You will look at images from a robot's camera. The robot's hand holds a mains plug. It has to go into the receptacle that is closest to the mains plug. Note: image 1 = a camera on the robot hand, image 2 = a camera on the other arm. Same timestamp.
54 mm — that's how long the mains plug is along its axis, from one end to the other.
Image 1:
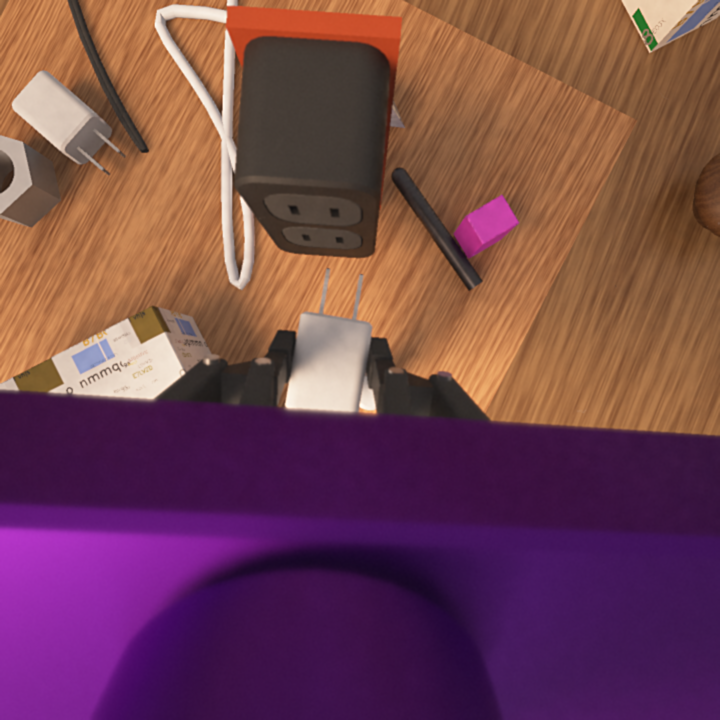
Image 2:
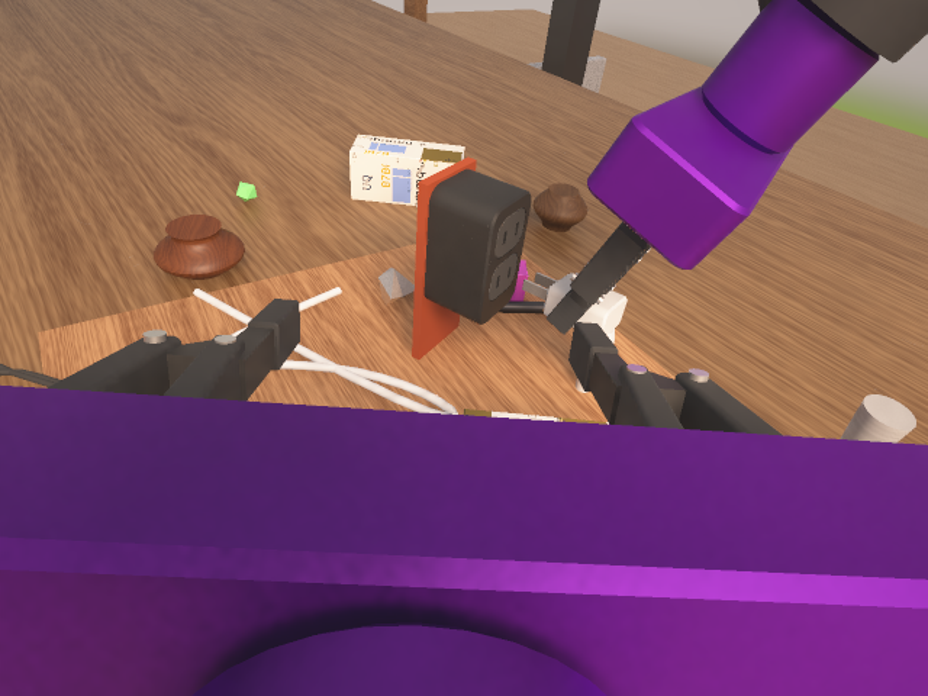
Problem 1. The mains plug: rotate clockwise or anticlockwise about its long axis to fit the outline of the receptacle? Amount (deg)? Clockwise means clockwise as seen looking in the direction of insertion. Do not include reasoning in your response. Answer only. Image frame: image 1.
4° anticlockwise
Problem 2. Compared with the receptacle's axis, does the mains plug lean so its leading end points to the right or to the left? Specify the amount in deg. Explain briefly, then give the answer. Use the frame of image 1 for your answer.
Leading end at [344, 273]
50 mm back along its center line: [323, 402]
If it were straight, that would be at [335, 402]
The difference has a component of 11.9 px to the left
At about 2.64 px/mm, that's 11.9 / 2.64 = 4.5 mm
Its rear end leans asin(4.5 / 50) = 5° that way, so its leading end points to the right
Answer: 5° right
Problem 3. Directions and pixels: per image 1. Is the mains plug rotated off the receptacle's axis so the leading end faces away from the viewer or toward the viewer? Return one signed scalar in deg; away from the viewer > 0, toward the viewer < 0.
2
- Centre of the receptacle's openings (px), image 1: [323, 239]
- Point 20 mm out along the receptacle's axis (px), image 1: [319, 291]
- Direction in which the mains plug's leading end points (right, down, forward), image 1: [0.16, -0.99, 0.05]
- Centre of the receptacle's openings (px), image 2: [503, 277]
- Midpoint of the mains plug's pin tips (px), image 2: [529, 280]
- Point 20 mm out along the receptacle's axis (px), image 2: [534, 290]
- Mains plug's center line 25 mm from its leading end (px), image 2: [566, 297]
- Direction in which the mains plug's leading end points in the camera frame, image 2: [-0.79, -0.43, 0.44]
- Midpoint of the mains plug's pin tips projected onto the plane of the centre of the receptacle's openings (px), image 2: [511, 272]
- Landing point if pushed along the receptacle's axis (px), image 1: [347, 241]
